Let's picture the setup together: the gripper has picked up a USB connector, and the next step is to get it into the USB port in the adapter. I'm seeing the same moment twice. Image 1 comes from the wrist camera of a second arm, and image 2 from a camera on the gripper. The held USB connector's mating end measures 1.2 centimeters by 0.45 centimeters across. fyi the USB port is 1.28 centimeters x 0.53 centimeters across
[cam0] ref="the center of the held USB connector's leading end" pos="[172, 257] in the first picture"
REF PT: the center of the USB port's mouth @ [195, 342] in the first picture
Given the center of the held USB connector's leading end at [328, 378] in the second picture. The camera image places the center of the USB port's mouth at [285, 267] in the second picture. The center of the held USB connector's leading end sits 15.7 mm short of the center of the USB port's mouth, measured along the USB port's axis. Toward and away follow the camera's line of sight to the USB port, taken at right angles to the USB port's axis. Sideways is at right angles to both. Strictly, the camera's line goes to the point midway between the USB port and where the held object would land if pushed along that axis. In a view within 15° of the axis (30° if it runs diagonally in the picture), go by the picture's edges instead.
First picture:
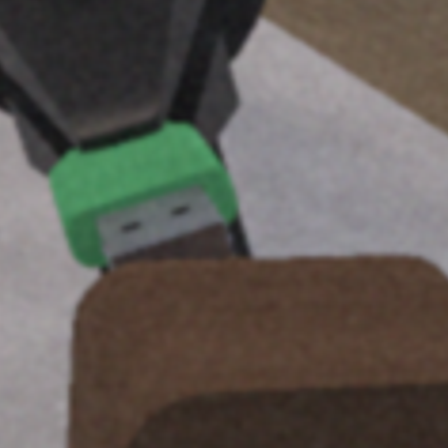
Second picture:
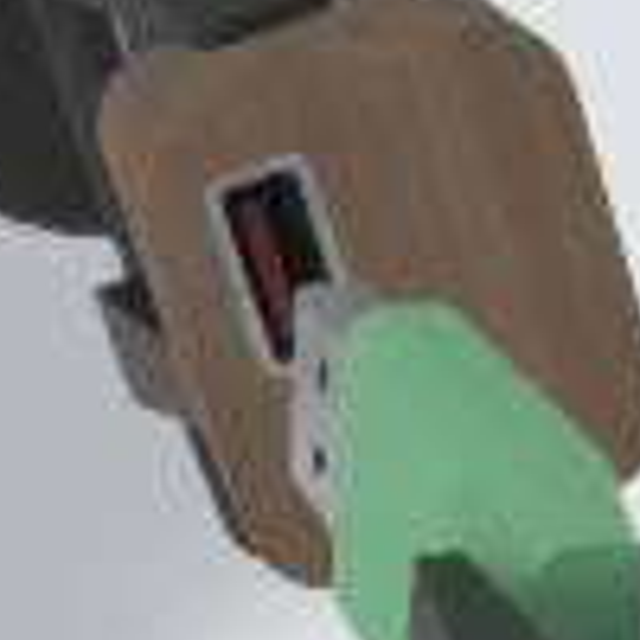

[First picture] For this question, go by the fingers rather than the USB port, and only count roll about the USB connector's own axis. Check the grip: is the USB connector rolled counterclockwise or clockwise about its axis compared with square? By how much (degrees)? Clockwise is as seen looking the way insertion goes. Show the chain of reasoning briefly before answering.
Across its tip, its midline runs from [114, 276] to [230, 238]
Square in the fingers, that would run from [113, 276] to [230, 238]
So it's rolled about 0°
Answer: 0 degrees
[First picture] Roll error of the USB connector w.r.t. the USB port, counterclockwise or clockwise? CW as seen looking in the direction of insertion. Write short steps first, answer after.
Across its tip, its midline runs from [114, 276] to [230, 238]
Matched to the USB port, that would run from [111, 257] to [232, 257]
So it's rolled about 19° clockwise
Answer: clockwise
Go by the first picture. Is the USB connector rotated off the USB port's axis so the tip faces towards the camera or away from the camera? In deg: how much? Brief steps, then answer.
Tip at [172, 257]
30 mm back along its center line: [127, 171]
If it were straight, that would be at [113, 153]
The difference has a component of 22.6 px away from the camera
At about 7.69 px/mm, that's 22.6 / 7.69 = 2.9 mm
Its back end leans asin(2.9 / 30) = 6° that way, so its tip points towards the camera
Answer: 6 degrees towards
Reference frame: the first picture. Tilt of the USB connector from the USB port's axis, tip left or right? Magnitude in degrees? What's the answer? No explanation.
1 degree left
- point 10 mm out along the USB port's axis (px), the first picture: [169, 292]
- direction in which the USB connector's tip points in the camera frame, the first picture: [0.06, 0.26, -0.96]
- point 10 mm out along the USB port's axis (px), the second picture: [317, 317]
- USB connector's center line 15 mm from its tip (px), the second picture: [416, 485]
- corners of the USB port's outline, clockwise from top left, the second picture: [217, 193], [294, 165], [351, 339], [276, 366]
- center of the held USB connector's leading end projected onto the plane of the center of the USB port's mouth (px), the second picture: [276, 293]
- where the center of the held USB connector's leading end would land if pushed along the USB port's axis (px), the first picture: [213, 330]
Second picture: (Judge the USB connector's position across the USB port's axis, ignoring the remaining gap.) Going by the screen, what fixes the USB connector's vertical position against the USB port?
Bring it higher
